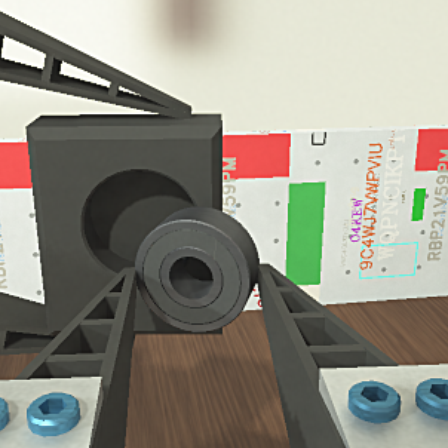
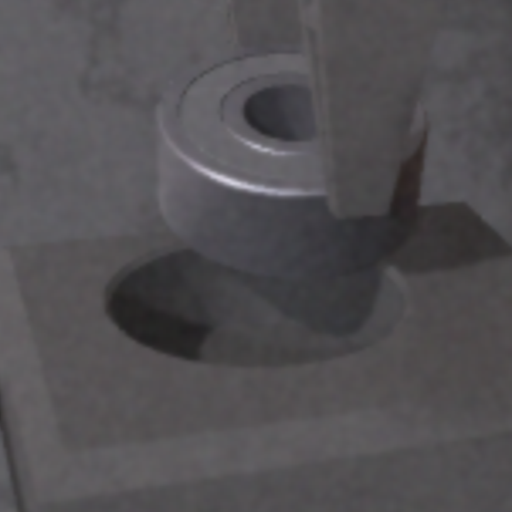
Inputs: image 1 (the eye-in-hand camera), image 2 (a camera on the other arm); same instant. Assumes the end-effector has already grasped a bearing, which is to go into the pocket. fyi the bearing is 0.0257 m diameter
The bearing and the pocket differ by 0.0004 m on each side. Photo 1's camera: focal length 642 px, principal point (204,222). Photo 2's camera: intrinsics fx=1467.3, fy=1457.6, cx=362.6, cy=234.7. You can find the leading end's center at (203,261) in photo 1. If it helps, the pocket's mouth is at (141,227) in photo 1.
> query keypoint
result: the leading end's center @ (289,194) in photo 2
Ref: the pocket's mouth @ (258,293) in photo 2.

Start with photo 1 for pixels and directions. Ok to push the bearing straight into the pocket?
Not yet. Tilt the bearing's back end 14.8 degrees right, pivoting on its leading end. Shift the bearing 15.1 mm left and 4.2 mm closer to the camera. Then slide it straight in.
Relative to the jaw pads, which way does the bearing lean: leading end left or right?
Right
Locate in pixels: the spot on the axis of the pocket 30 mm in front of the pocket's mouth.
(123,286)
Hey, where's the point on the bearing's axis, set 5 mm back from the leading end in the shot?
(197,269)
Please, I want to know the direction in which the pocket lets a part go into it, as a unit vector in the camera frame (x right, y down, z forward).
[0.02, -0.35, 0.94]
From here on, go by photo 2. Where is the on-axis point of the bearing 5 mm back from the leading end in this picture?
(291,153)
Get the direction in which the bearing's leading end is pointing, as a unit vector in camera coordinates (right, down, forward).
[-0.08, 0.78, 0.62]
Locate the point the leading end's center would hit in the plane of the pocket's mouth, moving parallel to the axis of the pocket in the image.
(288,226)
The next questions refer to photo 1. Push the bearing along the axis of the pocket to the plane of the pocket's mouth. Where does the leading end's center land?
(203,255)
